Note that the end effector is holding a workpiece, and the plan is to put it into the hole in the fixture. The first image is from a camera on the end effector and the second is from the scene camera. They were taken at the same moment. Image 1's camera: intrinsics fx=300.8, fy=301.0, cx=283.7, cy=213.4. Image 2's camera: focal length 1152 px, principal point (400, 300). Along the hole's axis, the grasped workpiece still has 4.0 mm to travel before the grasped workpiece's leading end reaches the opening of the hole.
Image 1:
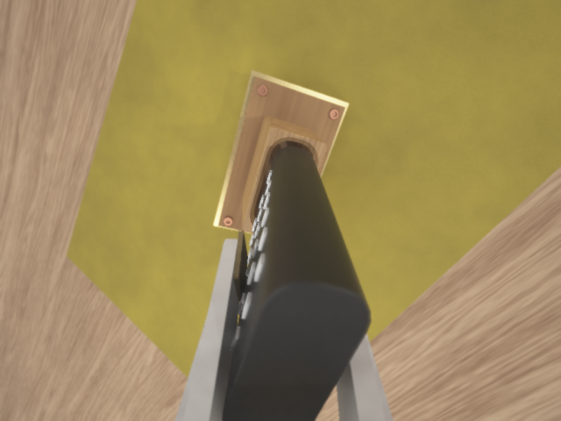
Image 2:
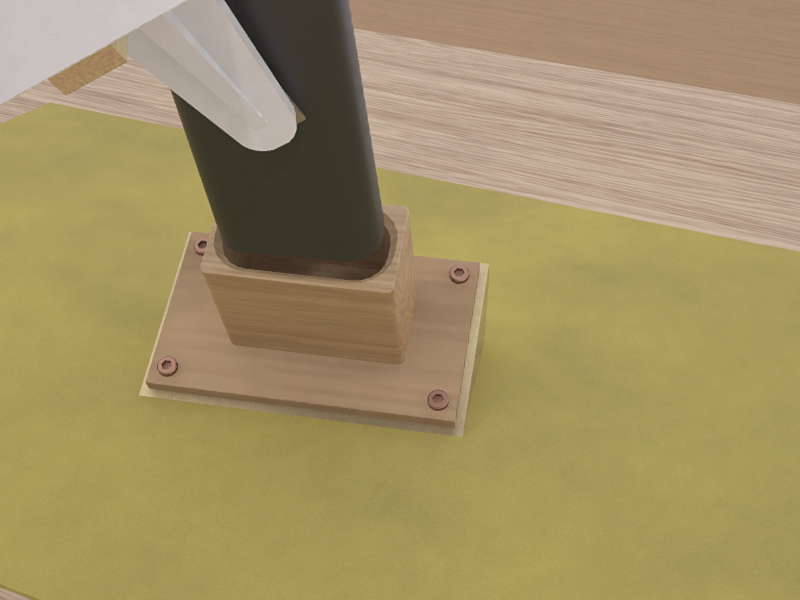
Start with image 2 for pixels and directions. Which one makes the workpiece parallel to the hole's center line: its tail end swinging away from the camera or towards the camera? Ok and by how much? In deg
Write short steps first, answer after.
If it were straight, the workpiece would be seen about 35° from end-on
It's seen about 41° from end-on
Its tail end leans 41 - 35 = 6° away from the camera, so its tip points towards the camera
Answer: towards, 6°

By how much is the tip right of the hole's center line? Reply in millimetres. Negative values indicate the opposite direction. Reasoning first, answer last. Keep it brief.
Tip at (302, 229), hole at (305, 238)
Gap along the axis ≈ 4.0 mm
Pushed straight in, it lands at (304, 238)
Its miss has a component of 0.6 px left
Scale that way ≈ 3.75 px/mm
Offset = 0.6 / 3.75 = 0.2 mm
Answer: -0.2

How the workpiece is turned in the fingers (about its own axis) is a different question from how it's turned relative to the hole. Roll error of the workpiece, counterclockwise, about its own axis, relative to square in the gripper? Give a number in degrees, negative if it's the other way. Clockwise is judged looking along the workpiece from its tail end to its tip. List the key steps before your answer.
Across its tip, its midline runs from (223, 223) to (383, 236)
Square in the fingers, that would run from (220, 243) to (384, 216)
So it's rolled about 18° clockwise
Answer: -18
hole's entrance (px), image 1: (283, 189)
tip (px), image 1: (284, 192)
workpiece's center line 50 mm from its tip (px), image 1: (285, 251)
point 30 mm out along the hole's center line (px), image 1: (292, 216)
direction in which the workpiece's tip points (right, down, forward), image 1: [-0.01, -0.43, 0.90]
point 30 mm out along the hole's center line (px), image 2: (288, 171)
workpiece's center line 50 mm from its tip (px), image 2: (267, 90)
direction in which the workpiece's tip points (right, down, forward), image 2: [0.09, 0.59, 0.80]
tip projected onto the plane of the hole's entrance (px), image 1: (283, 189)
